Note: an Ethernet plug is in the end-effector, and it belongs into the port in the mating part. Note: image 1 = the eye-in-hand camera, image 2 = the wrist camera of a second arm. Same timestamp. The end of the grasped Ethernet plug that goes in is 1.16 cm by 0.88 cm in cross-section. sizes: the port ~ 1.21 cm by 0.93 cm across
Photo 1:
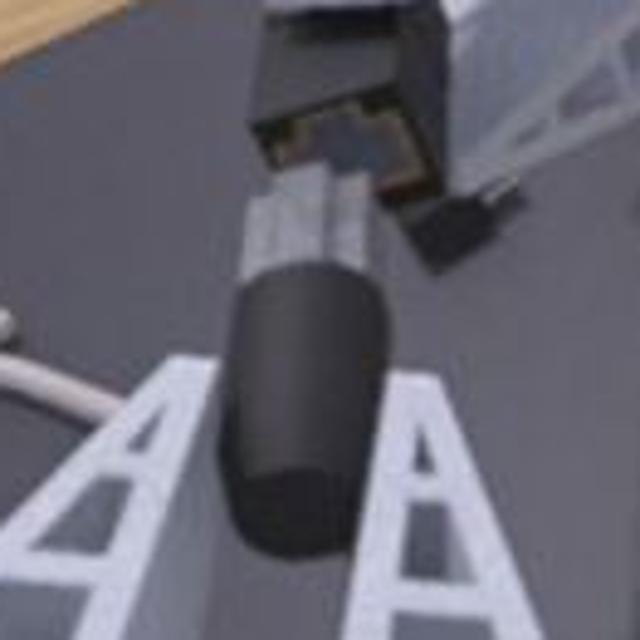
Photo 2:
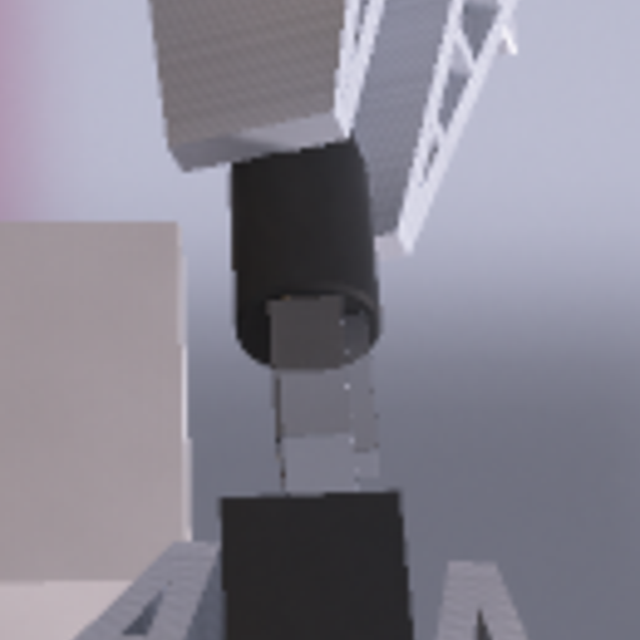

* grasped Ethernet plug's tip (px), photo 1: (318, 211)
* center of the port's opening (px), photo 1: (348, 160)
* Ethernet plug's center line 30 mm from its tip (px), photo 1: (303, 435)
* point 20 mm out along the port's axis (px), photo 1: (336, 294)
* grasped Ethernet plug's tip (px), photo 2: (318, 469)
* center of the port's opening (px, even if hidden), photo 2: (308, 542)
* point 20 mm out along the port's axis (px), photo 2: (296, 355)
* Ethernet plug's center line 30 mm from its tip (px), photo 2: (300, 207)
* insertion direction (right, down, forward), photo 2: [0.06, 0.83, -0.55]
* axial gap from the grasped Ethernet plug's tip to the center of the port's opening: 8.8 mm
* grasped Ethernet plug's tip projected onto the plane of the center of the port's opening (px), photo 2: (323, 553)
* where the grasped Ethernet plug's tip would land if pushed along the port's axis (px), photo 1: (324, 155)
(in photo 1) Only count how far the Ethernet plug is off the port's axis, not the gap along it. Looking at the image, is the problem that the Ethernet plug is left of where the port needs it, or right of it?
It's left of it.
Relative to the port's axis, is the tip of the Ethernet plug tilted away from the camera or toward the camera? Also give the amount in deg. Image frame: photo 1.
away, 0.8°
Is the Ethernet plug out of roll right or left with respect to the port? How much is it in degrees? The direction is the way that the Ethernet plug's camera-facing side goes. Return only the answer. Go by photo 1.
right, 4.8°
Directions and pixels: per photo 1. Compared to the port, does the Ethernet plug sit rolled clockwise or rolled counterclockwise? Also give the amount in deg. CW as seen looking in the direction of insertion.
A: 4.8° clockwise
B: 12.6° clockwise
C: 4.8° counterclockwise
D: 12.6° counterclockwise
A
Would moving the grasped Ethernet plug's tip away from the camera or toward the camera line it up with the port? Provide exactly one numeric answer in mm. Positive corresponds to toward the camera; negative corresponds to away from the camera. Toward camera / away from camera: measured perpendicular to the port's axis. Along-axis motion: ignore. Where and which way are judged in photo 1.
-0.3
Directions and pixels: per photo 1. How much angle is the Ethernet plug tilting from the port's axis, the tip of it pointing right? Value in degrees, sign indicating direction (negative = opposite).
-1.4
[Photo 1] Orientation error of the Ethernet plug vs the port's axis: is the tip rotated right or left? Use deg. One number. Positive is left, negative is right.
1.4
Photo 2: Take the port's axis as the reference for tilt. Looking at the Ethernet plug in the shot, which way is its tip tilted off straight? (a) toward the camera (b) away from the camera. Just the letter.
b
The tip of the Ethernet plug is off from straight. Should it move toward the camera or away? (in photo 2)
toward
